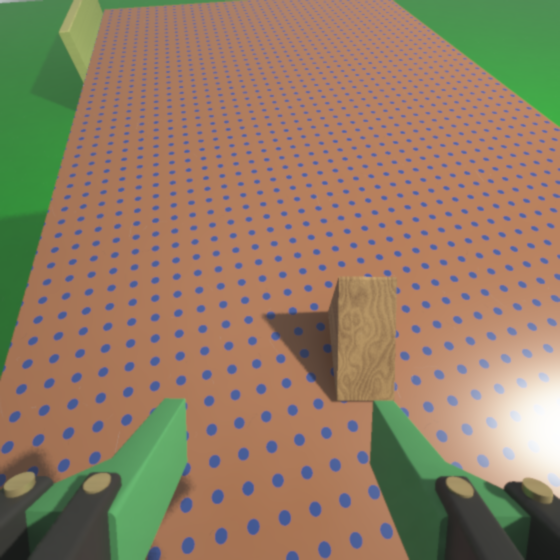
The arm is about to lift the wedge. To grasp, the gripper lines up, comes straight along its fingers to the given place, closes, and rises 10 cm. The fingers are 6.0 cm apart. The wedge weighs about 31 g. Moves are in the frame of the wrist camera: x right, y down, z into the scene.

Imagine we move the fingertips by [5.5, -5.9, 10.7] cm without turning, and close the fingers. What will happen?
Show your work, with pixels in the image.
Open fingertips: [315, 265] and [403, 266]
Their height above the table: 2.6 cm
Way in: clear.
The fingers overlap it by 3.0 cm from their tips.
Width at the pads: 3.4 cm
Once gripped, the pads press on it head-on.
Weight: about 31 g
Center of mass: [361, 330]
The pads can hold that.
Answer: It's held firmly, and lifts cleanly.
